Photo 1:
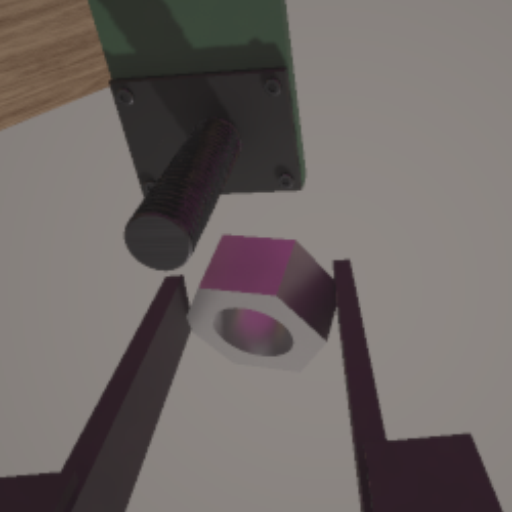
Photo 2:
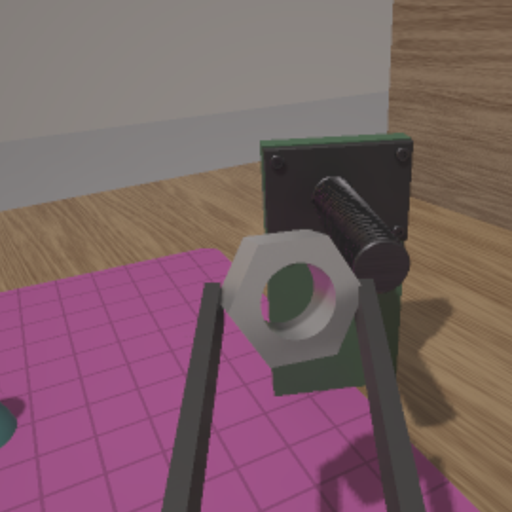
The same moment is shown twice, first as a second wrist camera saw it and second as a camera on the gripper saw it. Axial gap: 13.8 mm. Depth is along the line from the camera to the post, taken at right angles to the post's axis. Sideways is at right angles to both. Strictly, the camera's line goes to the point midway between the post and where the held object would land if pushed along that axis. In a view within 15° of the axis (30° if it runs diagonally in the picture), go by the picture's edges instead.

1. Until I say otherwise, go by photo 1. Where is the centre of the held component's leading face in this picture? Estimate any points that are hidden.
(272, 279)

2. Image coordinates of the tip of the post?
(157, 243)

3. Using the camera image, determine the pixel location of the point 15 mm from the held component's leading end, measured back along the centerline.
(255, 326)

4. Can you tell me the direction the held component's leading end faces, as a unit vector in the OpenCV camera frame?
[0.22, -0.77, 0.60]

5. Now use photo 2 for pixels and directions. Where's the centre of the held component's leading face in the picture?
(280, 288)

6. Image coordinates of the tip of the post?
(382, 268)

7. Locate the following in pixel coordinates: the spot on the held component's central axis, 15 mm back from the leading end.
(296, 300)

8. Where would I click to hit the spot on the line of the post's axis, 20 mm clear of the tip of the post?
(402, 298)

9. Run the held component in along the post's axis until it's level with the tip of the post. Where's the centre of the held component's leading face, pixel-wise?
(275, 267)

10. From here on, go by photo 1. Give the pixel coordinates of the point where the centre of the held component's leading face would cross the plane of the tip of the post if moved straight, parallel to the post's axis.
(279, 250)

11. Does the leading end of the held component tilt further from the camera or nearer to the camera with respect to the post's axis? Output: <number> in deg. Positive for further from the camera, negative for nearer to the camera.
-17.8

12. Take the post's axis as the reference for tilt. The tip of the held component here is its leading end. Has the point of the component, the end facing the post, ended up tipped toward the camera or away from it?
Toward the camera

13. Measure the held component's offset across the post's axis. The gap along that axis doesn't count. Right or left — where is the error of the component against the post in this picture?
Right

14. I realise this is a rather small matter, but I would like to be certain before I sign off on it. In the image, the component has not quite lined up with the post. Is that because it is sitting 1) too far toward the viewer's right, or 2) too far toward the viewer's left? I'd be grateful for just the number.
1

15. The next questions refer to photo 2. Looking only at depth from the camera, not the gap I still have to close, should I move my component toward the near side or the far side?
Toward the far side.

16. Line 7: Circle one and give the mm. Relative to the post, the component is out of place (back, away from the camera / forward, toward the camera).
Forward, toward the camera, 16.8 mm

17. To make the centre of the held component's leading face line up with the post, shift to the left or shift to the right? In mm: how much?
right, 30.3 mm

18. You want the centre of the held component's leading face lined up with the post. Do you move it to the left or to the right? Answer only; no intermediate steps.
right
